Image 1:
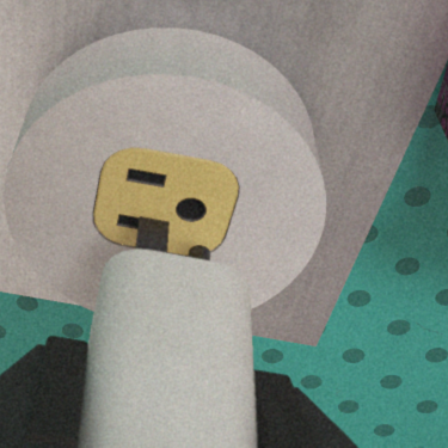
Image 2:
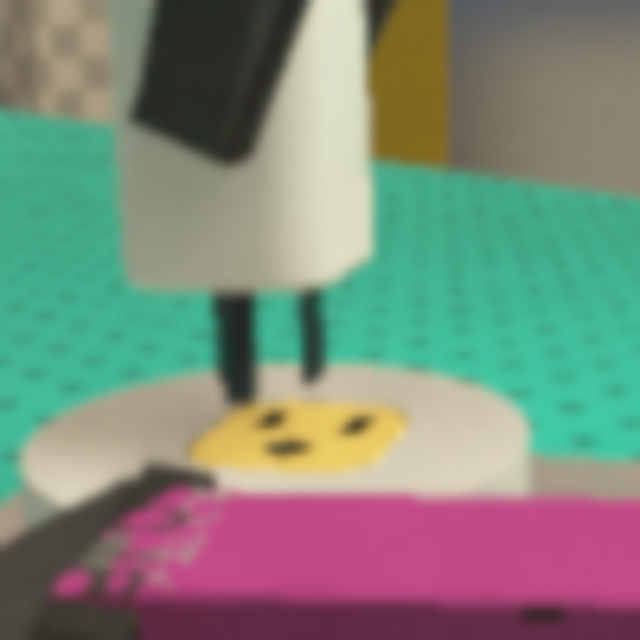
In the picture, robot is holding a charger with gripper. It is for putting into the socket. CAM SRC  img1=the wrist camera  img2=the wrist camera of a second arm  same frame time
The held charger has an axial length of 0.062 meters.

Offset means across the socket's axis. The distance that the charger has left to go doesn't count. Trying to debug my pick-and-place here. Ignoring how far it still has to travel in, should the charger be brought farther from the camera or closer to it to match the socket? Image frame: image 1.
Closer

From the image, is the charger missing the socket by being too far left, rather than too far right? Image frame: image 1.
No

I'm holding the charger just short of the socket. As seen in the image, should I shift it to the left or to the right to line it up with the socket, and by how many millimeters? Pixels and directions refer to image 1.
To the left, 2 mm

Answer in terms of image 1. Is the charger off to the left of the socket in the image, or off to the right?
It's off to the right.

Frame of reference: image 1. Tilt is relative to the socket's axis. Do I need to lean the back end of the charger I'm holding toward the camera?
Yes.

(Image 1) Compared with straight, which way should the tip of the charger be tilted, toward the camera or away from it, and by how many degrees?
Away from the camera, 2°
